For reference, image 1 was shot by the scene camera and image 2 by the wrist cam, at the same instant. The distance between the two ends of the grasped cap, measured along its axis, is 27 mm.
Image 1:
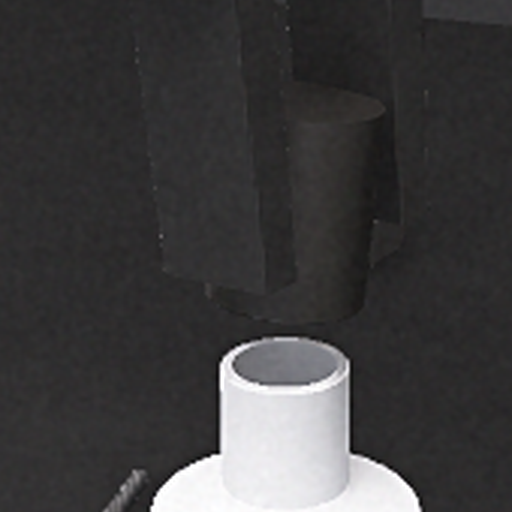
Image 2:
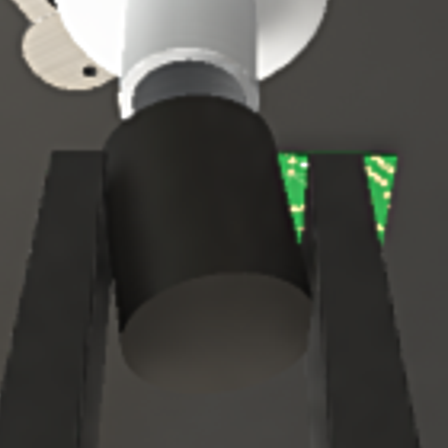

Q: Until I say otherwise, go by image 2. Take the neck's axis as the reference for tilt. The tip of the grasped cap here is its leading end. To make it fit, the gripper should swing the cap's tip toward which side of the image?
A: Right

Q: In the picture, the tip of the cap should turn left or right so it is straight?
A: right

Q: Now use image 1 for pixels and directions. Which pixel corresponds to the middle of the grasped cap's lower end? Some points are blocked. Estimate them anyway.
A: (284, 298)

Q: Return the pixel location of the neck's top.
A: (285, 364)

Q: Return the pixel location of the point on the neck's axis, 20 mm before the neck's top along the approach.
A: (284, 226)

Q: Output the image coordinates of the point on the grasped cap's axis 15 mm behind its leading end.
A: (295, 189)

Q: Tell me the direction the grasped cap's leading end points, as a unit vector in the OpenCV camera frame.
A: [-0.08, 0.91, 0.40]

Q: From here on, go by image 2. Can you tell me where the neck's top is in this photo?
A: (188, 103)

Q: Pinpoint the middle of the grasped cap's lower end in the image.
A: (187, 159)

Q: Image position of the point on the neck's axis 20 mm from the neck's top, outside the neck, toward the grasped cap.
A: (186, 223)

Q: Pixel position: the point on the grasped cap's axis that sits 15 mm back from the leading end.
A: (204, 253)

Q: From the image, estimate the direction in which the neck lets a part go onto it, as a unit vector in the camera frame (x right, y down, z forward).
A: [0.01, -0.77, 0.64]

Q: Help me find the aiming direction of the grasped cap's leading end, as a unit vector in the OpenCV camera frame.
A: [-0.13, -0.76, 0.63]

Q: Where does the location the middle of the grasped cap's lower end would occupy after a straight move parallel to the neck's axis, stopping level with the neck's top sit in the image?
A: (188, 103)

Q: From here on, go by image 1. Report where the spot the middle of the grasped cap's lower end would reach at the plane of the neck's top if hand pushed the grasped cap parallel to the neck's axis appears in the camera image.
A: (284, 364)
